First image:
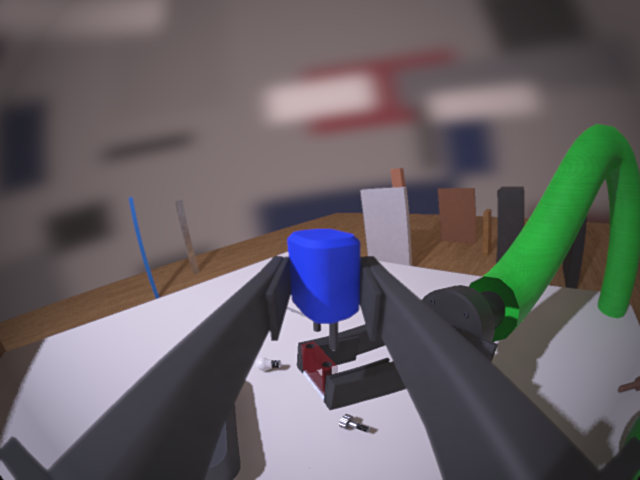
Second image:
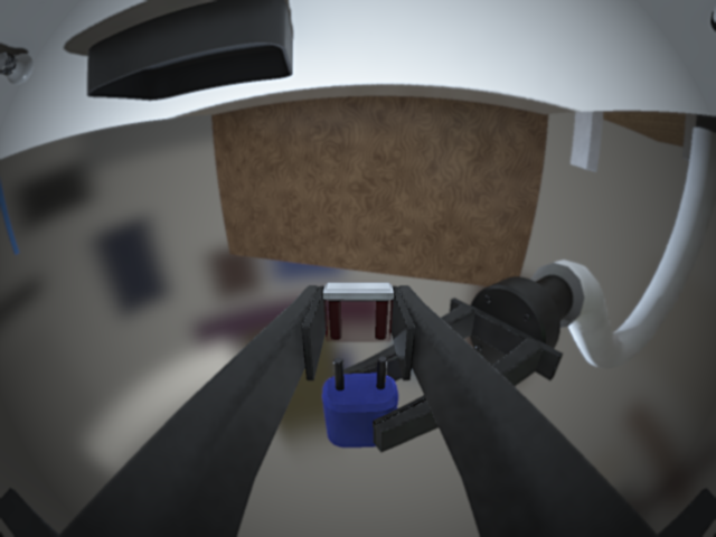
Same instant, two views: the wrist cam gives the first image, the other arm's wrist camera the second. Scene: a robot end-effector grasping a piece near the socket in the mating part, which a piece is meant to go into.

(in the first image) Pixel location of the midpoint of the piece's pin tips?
(325, 339)
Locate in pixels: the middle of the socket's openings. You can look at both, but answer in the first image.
(318, 354)
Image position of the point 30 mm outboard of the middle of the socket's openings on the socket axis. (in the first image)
(315, 304)
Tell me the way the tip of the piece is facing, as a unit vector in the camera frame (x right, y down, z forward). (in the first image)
[0.03, 0.99, 0.16]
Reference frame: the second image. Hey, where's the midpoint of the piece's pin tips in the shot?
(360, 359)
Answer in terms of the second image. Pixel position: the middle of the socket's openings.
(358, 336)
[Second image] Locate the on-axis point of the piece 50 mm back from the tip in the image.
(360, 427)
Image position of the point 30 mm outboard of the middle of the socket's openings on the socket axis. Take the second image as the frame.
(358, 386)
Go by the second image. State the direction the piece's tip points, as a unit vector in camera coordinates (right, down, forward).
[0.00, -0.94, -0.34]
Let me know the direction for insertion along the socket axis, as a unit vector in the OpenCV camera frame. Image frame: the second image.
[0.00, -0.94, -0.33]
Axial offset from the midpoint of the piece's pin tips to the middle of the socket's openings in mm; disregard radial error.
9 mm
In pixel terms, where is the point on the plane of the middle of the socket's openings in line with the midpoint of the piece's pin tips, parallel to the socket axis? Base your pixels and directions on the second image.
(360, 342)
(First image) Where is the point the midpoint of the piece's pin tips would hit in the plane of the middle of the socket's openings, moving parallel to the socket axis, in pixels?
(325, 353)
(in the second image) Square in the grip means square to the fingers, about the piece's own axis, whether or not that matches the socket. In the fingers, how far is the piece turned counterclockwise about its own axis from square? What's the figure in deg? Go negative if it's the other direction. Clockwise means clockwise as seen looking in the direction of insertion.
26
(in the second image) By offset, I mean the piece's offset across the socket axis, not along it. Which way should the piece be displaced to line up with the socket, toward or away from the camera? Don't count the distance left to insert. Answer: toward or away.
away
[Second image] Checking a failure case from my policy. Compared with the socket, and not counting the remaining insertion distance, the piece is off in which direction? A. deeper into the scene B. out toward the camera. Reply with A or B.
B
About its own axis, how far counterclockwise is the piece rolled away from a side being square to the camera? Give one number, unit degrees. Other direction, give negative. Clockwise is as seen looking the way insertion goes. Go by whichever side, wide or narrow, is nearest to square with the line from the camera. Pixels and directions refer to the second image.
-3
